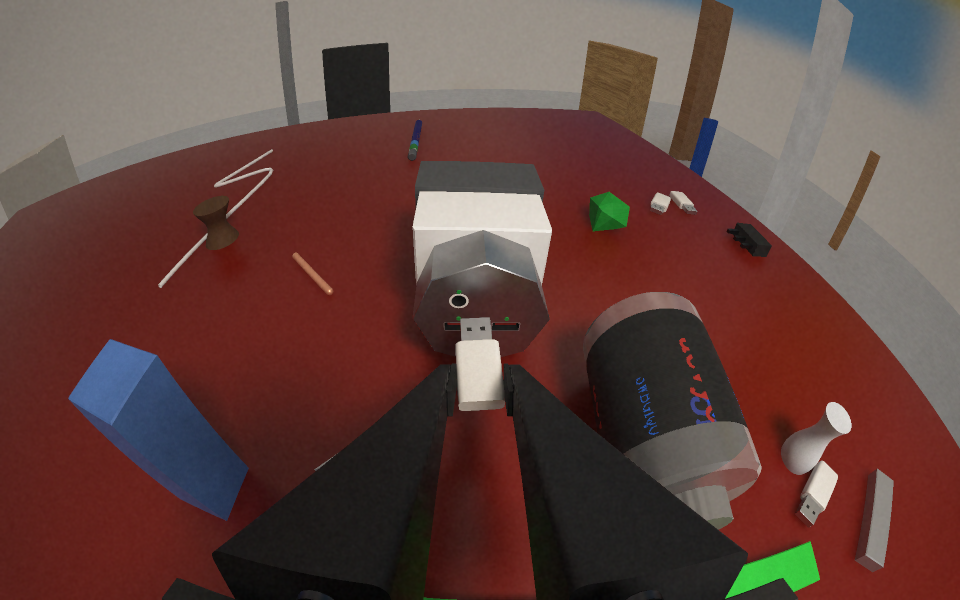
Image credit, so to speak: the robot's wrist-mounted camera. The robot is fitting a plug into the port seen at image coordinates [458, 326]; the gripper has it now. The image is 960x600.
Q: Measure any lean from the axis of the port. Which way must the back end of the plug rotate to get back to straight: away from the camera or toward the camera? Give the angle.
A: Toward the camera, 7.1°
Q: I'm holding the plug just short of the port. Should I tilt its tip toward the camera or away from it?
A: Away from the camera.
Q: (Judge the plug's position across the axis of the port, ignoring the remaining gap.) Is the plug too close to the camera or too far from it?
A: Too close
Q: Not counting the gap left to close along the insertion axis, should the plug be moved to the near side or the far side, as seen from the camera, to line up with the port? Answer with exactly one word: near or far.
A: far
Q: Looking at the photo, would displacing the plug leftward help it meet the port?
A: Yes
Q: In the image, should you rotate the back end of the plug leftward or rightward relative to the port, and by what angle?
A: Leftward, 1.9°
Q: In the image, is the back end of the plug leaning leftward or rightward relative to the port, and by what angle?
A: Rightward, 1.9°
